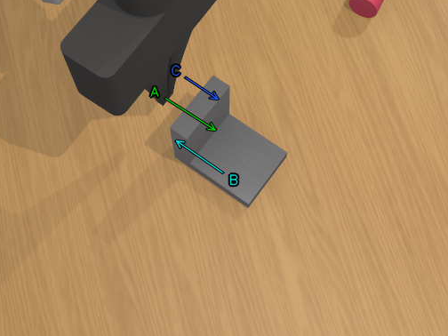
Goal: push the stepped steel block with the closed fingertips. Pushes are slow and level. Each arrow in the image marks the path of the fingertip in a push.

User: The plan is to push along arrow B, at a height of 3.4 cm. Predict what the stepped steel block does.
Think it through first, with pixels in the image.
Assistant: The push goes from [222, 172] to [176, 140].
In the image, it goes mostly left.
The center of mass is at [215, 137]. Projected to the push's height, it's at [215, 131].
The push's line passes below the center of mass.
Pushing left, below the center of mass, turns it clockwise.
Answer: It slides, and turns clockwise by about 25° (seen from above).
